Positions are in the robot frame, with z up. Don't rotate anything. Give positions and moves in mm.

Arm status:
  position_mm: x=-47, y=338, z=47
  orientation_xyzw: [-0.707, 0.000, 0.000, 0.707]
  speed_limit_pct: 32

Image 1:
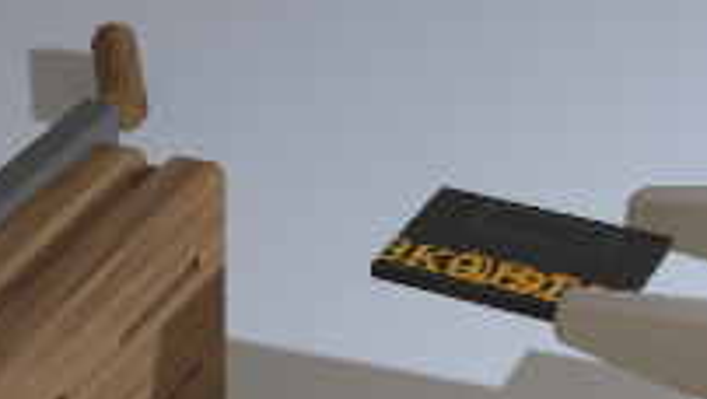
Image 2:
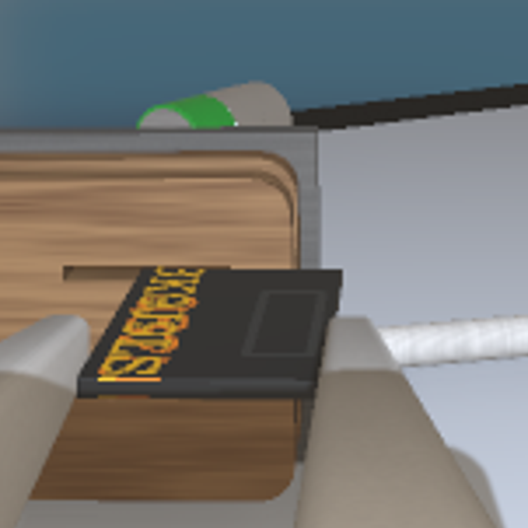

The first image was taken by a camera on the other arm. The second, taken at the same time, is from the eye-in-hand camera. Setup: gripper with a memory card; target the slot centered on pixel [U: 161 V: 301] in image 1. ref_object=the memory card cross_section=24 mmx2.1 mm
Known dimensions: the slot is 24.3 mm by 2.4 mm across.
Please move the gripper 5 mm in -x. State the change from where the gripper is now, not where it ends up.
x=-5, y=0, z=0
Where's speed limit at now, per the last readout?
32%
